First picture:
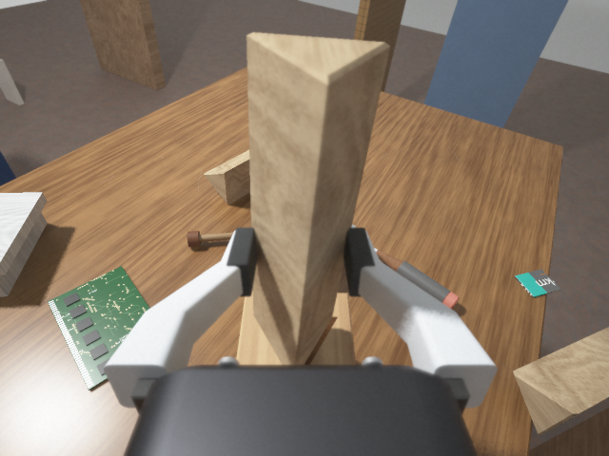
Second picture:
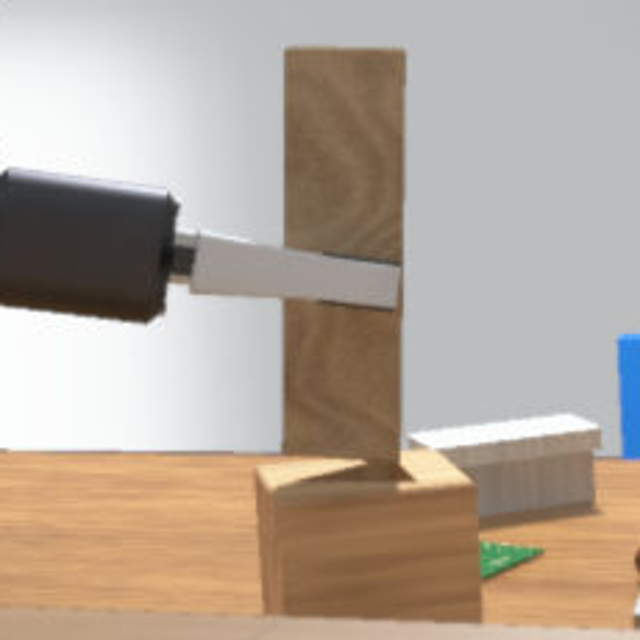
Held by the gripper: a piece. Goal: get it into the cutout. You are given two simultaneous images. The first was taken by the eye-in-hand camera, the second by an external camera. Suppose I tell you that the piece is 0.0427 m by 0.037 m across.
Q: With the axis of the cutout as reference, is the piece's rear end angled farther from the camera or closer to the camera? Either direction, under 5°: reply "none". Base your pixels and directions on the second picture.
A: none

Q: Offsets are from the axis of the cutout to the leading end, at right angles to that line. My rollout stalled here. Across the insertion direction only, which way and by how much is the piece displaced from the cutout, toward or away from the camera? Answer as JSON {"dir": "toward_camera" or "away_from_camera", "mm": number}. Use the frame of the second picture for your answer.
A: {"dir": "away_from_camera", "mm": 2.1}

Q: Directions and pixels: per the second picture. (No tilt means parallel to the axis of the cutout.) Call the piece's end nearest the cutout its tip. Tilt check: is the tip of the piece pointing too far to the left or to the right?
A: left

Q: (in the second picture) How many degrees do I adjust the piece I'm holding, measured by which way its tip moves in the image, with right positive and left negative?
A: 4°

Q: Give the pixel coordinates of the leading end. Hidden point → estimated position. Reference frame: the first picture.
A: (292, 337)

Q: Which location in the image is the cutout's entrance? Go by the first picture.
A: (297, 336)

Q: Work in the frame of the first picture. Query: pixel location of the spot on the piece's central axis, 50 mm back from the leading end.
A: (299, 272)

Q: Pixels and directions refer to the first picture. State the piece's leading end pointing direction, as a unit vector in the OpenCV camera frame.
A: [-0.07, 0.75, 0.65]

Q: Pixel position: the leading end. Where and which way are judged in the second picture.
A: (352, 453)

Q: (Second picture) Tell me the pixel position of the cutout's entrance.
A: (368, 473)

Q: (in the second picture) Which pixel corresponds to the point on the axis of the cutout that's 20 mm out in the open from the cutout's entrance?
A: (364, 415)

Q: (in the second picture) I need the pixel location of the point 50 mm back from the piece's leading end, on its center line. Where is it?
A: (354, 309)

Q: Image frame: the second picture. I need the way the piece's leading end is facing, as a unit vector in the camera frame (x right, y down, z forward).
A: [-0.02, 1.00, 0.08]

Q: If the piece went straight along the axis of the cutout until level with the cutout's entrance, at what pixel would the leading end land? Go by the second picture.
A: (354, 472)

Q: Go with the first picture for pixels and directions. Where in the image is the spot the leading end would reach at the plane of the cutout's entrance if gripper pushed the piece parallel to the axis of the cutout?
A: (292, 344)
